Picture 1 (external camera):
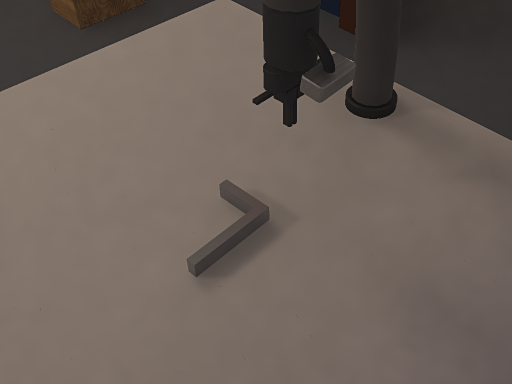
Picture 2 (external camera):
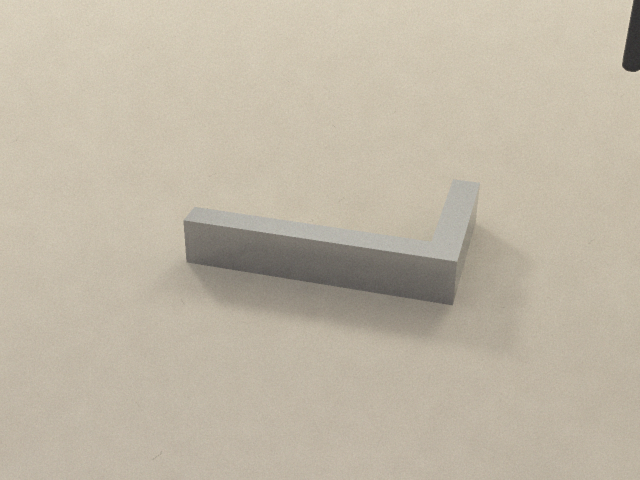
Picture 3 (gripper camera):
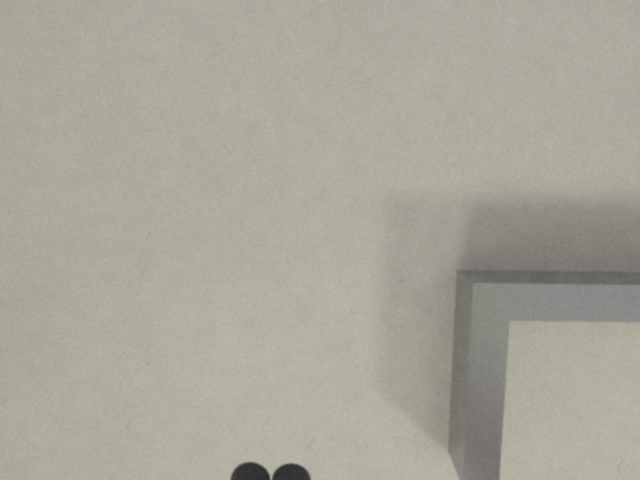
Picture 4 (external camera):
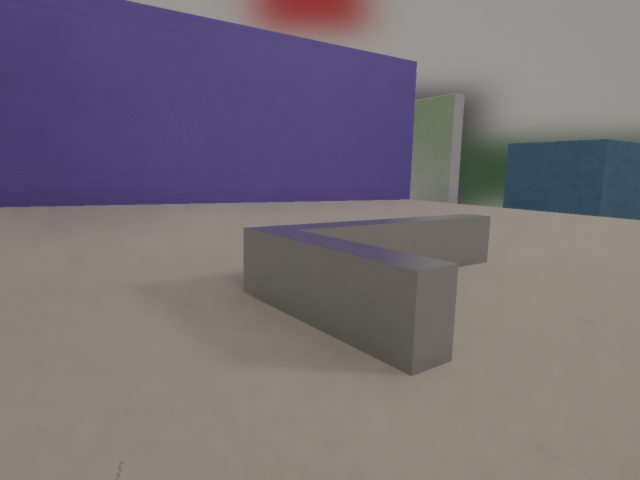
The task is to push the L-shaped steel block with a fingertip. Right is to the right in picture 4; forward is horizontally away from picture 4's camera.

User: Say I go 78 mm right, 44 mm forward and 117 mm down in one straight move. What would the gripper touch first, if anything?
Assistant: The L-shaped steel block
